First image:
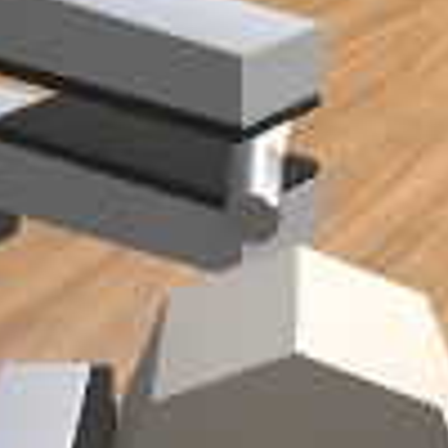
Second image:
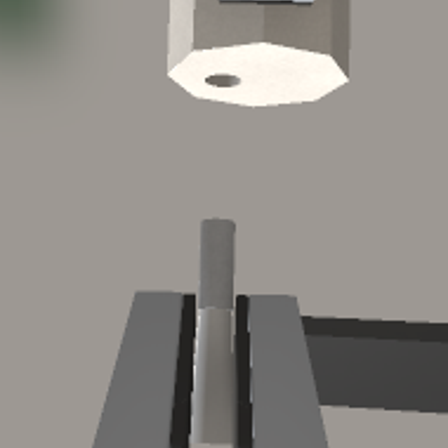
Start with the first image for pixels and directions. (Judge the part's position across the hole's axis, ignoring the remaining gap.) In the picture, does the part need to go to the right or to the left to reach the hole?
It needs to go to the right.
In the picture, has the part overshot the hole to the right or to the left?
It has overshot to the left.
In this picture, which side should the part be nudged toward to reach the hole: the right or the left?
It should be nudged toward the right.
